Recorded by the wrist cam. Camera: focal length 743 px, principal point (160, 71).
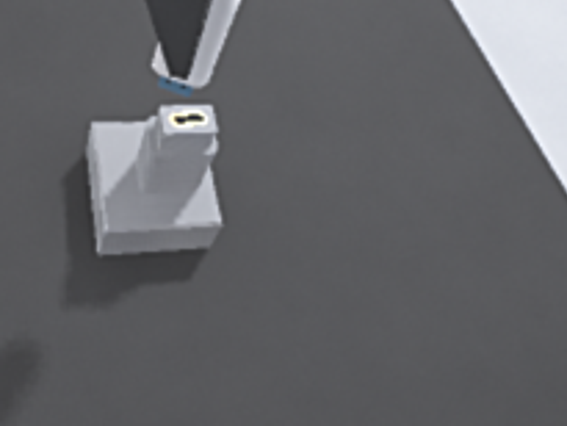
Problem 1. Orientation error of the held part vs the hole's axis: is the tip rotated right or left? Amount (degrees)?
Can't tell exactly from this view: probably between 8° left and 27° right. A closer look or another angle would help.
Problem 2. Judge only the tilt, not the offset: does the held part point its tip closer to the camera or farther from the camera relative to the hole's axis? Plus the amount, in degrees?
Can't tell exactly from this view: somewhere between 8° closer and 27° farther. A closer look or another angle would help.
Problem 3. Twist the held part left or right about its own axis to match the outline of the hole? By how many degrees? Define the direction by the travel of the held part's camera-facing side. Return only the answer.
Right, 26°
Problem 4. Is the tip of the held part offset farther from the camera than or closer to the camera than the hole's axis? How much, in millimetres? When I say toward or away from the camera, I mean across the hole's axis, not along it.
Closer, 6 mm
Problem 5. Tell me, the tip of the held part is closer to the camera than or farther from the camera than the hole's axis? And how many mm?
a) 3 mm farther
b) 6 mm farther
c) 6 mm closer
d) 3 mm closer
c
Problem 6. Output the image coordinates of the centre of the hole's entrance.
(188, 118)
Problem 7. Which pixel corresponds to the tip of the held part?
(174, 88)
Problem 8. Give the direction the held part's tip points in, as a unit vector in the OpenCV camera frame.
[-0.18, 0.59, 0.79]
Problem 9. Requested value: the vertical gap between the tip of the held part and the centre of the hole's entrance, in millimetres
18 mm
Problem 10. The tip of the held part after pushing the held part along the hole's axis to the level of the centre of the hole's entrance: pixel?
(161, 128)
